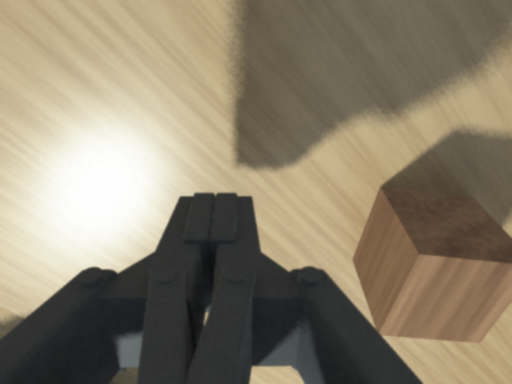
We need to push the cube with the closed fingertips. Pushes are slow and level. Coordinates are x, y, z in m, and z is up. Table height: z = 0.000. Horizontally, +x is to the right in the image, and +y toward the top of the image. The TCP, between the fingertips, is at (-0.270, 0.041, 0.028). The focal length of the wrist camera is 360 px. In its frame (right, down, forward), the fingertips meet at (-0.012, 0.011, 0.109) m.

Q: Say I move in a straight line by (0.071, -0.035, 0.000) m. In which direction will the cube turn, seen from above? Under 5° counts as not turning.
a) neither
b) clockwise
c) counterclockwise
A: c

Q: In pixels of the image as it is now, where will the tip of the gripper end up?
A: (422, 303)

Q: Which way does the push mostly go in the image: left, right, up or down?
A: right

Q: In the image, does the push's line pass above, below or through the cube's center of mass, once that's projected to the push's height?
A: Below it

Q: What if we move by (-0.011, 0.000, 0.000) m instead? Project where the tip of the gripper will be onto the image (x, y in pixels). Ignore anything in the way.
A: (181, 228)

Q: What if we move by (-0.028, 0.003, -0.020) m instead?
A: (140, 185)
